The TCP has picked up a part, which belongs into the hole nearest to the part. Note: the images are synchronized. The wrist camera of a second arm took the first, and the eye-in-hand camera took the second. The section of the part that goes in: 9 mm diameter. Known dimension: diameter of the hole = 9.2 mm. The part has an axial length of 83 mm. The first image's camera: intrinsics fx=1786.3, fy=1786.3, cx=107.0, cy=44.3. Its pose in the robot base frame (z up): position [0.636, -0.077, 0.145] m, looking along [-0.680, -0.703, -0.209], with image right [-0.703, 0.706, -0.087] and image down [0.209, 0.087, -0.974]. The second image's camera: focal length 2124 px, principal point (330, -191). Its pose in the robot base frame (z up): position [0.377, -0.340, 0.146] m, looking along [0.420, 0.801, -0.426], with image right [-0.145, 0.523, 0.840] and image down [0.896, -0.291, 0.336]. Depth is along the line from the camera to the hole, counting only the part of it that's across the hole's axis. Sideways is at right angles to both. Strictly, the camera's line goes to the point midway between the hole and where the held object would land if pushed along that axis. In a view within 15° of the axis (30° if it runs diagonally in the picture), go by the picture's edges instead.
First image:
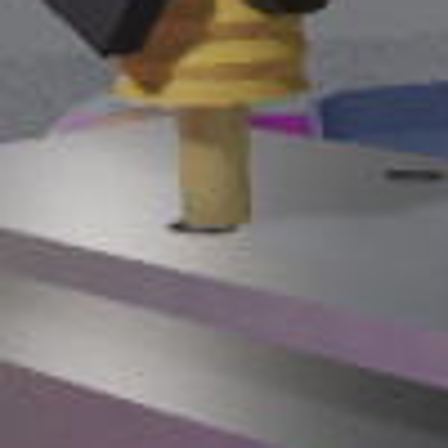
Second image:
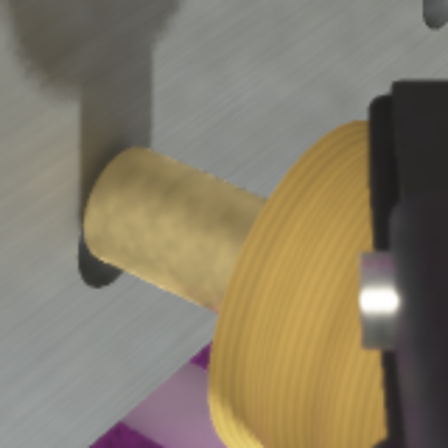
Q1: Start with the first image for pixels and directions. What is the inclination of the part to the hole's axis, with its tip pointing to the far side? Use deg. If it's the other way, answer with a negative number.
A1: +1
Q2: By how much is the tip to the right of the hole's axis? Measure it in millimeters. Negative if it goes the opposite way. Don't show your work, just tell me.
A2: +1.8
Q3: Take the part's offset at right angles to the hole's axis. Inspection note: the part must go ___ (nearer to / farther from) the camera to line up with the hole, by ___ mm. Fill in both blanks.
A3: Nearer to, 2.0 mm
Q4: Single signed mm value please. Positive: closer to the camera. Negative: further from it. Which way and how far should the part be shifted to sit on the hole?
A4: 2.0
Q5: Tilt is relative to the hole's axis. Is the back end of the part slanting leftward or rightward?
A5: It slants leftward.
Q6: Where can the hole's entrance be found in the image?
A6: (202, 226)
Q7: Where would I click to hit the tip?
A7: (216, 221)
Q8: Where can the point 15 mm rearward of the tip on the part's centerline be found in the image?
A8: (212, 106)
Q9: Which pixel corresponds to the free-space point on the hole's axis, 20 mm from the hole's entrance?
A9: (202, 72)
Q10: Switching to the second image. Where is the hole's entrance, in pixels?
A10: (114, 229)
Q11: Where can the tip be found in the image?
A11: (118, 200)
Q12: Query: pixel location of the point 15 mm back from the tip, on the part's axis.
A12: (282, 273)
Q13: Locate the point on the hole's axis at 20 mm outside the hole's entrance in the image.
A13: (337, 318)
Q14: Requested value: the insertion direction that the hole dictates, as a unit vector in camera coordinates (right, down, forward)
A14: [-0.85, -0.23, 0.47]
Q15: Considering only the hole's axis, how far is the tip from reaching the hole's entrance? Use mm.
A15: 0.3 mm
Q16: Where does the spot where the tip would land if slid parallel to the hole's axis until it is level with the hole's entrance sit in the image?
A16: (115, 199)
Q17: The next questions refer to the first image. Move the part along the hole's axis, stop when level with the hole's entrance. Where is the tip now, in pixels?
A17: (216, 223)
